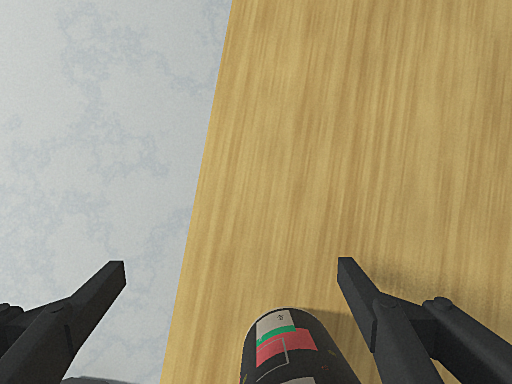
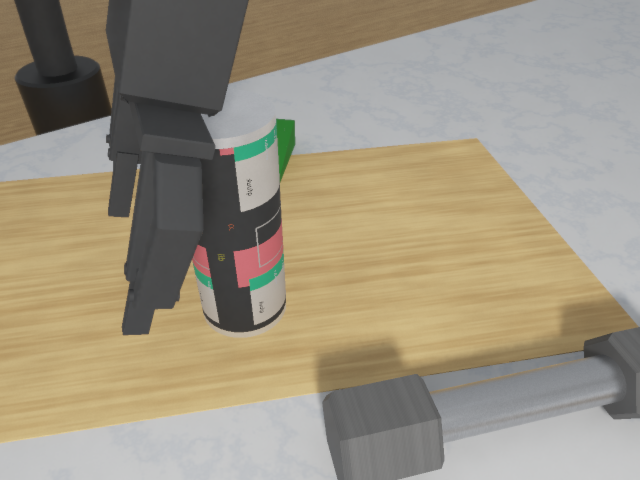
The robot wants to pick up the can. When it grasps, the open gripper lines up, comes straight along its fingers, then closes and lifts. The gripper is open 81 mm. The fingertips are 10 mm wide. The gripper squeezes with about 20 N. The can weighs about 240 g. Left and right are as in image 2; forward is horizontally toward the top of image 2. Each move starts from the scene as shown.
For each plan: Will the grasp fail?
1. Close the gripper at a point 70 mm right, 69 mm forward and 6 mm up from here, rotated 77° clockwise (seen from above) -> Yes
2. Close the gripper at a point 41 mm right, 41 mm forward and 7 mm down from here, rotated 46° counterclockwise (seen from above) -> No
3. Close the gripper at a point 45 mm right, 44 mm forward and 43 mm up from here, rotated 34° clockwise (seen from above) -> No
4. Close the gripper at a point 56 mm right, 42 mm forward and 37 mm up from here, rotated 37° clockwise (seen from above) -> No
